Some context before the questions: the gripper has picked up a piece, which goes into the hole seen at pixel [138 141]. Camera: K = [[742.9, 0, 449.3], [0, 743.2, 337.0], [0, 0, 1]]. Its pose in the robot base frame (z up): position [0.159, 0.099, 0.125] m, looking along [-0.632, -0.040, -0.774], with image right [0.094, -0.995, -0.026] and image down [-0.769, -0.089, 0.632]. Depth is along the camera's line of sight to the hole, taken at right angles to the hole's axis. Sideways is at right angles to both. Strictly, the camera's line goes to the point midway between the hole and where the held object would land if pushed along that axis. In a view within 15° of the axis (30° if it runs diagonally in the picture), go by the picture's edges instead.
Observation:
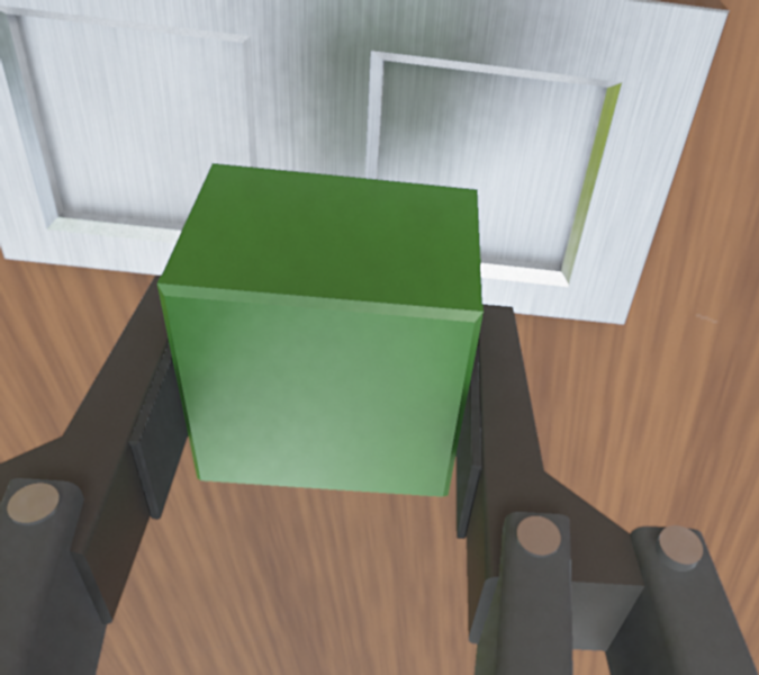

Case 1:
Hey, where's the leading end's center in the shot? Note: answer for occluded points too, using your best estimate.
(345, 275)
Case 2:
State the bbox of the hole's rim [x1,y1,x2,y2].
[0, 17, 252, 244]
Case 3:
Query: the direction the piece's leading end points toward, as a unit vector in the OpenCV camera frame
[0.00, -0.69, 0.73]
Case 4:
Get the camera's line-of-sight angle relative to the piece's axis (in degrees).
39
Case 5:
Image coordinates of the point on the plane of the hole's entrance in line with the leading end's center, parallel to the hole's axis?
(369, 175)
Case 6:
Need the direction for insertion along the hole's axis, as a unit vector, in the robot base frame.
[0.00, 0.00, -1.00]
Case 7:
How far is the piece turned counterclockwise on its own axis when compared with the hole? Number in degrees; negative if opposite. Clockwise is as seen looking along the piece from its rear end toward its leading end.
0
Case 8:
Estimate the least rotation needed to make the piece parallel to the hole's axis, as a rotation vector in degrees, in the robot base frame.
[-2, 4, 0]
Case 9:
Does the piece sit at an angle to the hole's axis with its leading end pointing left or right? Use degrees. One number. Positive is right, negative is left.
-3
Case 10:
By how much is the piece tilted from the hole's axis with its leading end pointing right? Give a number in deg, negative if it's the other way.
-3
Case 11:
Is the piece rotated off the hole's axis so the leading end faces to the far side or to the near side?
near side
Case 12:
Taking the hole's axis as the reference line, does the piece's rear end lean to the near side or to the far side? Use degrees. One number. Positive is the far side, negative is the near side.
3
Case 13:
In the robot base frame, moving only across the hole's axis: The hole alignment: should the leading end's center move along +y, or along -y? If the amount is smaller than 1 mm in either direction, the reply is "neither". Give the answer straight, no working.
+y
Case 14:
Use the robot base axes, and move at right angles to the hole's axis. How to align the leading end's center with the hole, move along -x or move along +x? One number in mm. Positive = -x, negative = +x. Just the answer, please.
-2.3
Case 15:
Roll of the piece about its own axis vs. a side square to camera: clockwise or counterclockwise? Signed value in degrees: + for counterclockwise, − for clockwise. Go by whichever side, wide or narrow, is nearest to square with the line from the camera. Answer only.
6
